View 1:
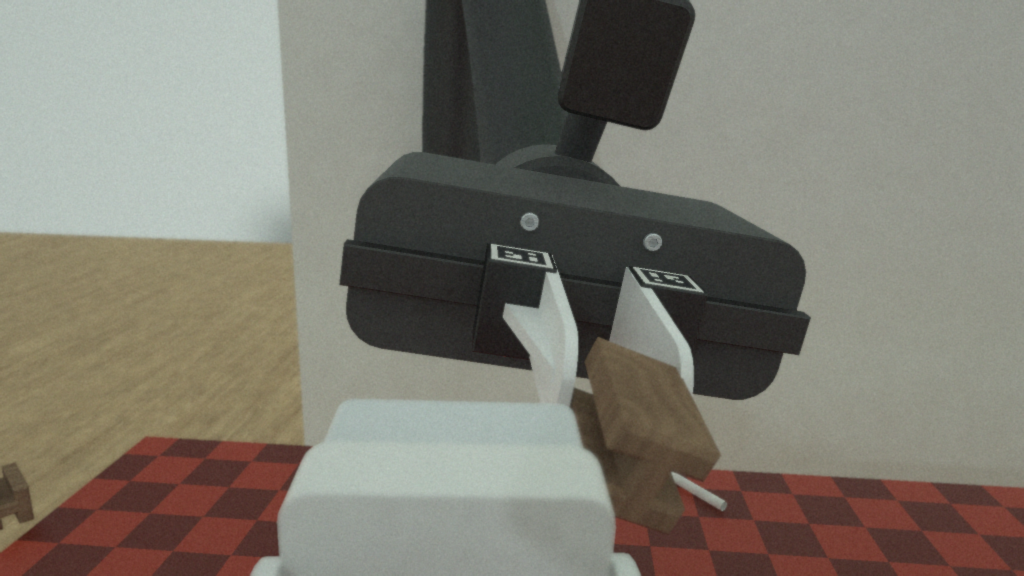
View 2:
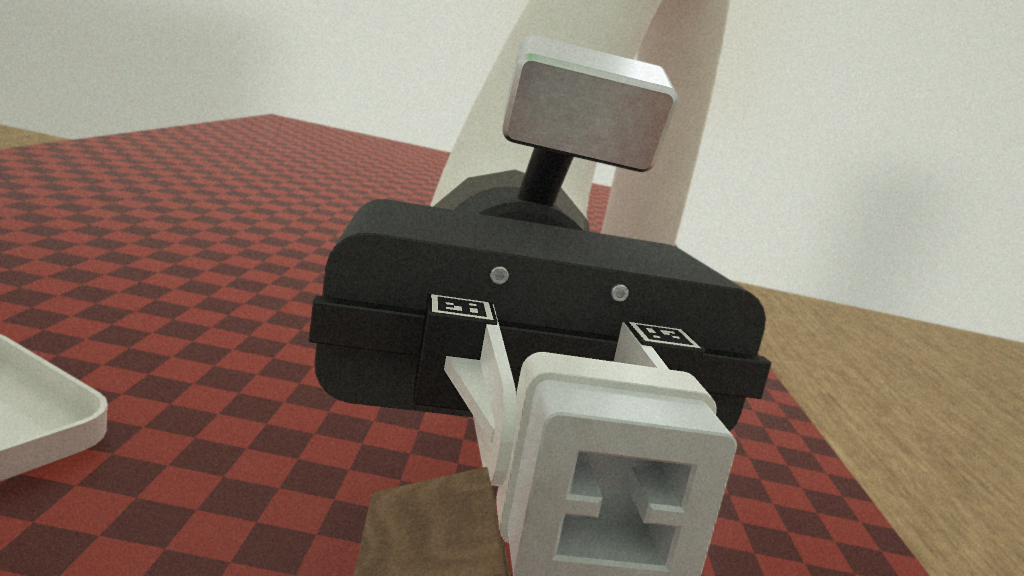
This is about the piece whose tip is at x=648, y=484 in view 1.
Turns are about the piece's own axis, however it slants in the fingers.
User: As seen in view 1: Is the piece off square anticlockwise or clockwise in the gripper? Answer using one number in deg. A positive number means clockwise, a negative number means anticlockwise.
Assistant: 14

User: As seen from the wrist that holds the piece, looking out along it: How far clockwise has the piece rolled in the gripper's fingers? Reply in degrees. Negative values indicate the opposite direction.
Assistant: -14

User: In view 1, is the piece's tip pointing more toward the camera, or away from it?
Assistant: toward

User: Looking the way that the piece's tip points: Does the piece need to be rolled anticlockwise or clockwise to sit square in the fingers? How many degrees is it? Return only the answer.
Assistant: 14 degrees clockwise
